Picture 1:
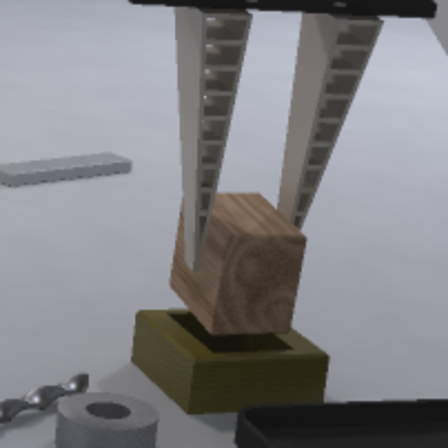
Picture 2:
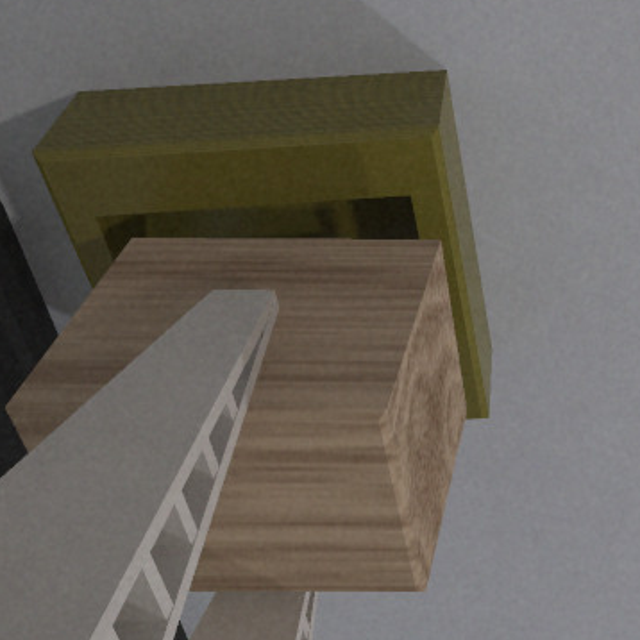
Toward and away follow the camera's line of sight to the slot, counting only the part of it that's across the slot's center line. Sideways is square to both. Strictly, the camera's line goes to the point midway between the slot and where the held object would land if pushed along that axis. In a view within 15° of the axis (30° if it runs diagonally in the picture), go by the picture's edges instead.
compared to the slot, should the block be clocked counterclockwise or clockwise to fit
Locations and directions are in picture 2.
counterclockwise
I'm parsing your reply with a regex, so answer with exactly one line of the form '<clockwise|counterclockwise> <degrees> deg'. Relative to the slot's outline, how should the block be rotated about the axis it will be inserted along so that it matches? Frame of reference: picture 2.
counterclockwise 2 deg
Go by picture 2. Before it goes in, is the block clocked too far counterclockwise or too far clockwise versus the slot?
clockwise
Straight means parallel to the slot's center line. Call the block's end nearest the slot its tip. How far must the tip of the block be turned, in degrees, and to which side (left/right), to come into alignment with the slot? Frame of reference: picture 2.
5 degrees, left
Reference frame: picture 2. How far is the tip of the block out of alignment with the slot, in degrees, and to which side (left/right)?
5 degrees, right
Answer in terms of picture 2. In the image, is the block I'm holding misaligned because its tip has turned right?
Yes
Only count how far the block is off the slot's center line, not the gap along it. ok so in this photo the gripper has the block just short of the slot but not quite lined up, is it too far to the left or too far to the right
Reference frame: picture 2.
too far to the right
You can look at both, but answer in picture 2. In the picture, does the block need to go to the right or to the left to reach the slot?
It needs to go to the left.
